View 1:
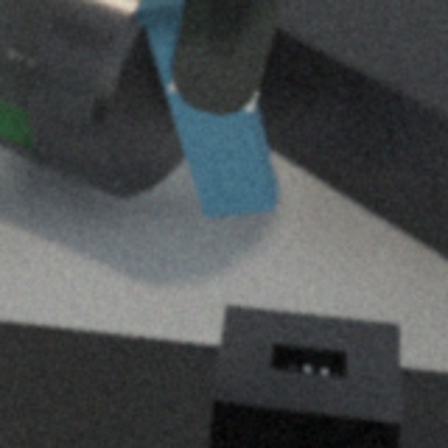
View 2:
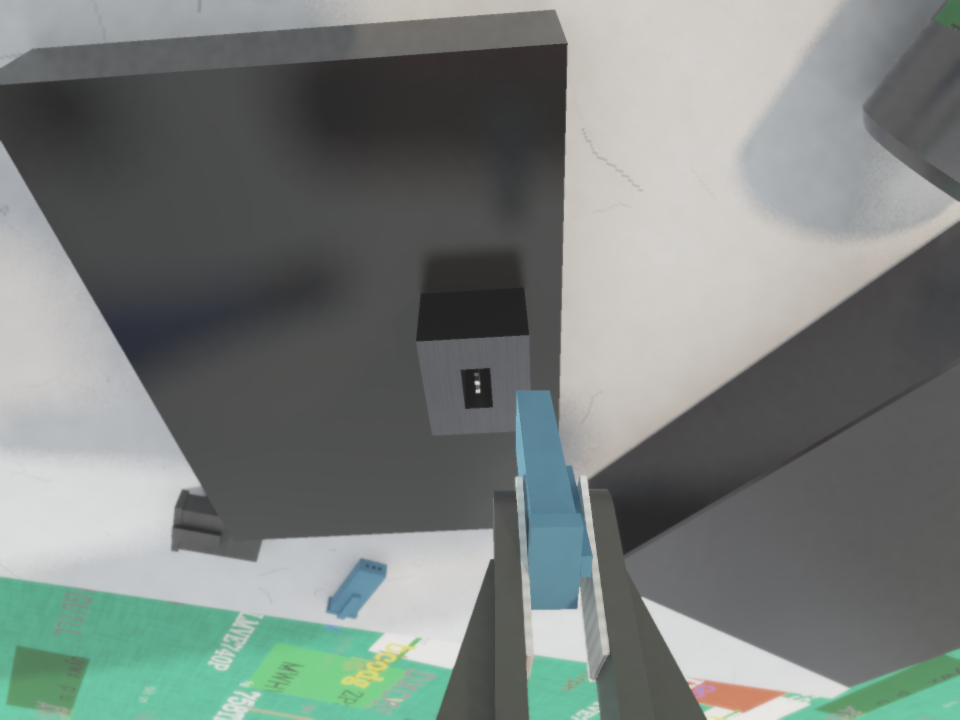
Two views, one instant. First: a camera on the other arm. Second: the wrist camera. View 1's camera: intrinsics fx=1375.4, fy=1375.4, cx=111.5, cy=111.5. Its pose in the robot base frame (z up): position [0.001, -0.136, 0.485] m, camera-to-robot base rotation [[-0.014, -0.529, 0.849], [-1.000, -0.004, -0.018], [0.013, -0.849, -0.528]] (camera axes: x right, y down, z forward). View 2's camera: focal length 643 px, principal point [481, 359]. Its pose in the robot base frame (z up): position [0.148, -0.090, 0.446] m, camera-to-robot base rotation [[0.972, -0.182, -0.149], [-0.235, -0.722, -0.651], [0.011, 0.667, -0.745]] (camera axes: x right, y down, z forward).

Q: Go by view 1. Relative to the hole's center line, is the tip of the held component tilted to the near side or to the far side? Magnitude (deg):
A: near side, 1 deg

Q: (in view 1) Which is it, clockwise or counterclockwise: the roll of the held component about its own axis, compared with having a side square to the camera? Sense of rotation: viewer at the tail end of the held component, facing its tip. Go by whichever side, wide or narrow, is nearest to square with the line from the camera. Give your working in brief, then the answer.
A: Across its tip, its midline runs from [207, 209] to [277, 201]
Square to the camera, that would run from [207, 215] to [277, 195]
So it's rolled about 17° clockwise
So: clockwise

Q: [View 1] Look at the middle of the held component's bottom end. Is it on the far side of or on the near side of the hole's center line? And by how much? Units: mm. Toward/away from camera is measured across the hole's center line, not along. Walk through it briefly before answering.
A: View 1: tip at [242, 205], hole at [309, 360]
View 2: tip at [532, 417], hole at [477, 389]
Let g be the gap along the axis, d the offset away from view 1's camera, and s the offset to the right in view 1
s ≈ -10.0 mm
In view 1 it looks 17.6 mm out along the axis: 0.75 g + 0.66 d + 0.03 s = 17.6
In view 2 it looks 7.6 mm across the axis (right is positive): 1.0 d + 0.06 s = 7.6
Solving: g = 16.7 mm, d = 8.2 mm
So: far side, 8.2 mm

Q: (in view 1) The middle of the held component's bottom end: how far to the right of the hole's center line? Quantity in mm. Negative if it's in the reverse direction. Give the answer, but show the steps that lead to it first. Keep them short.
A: Tip at [242, 205], hole at [309, 360]
Gap along the axis ≈ 16.6 mm
Pushed straight in, it lands at [234, 308]
Its miss has a component of 79.4 px left
Scale that way ≈ 7.91 px/mm
Offset = 79.4 / 7.91 = 10.0 mm
So: -10.0

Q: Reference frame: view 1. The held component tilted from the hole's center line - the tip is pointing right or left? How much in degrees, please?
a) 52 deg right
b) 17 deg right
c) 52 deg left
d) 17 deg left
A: b

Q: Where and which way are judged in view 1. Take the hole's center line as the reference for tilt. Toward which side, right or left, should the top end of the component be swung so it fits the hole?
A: right

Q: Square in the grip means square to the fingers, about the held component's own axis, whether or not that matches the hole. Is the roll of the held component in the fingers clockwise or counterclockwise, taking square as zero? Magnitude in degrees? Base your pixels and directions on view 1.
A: 0 deg

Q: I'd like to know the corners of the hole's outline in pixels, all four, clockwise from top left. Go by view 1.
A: [272, 342], [347, 351], [347, 378], [270, 369]

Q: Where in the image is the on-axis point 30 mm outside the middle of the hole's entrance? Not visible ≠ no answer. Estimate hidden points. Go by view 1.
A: [332, 160]

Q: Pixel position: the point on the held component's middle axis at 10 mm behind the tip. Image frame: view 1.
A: [223, 138]

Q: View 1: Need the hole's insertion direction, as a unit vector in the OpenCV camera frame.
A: [-0.01, 0.85, 0.53]

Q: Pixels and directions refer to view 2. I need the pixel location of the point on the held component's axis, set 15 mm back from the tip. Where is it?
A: [541, 481]

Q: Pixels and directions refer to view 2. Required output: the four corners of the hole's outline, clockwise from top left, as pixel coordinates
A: [460, 369], [490, 367], [493, 407], [465, 409]

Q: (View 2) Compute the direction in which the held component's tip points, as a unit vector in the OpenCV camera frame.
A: [0.00, -0.42, 0.91]

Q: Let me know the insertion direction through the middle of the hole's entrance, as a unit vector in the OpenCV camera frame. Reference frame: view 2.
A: [-0.01, -0.67, 0.74]

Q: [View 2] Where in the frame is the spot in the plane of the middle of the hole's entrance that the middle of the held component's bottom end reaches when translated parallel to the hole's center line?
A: [524, 341]
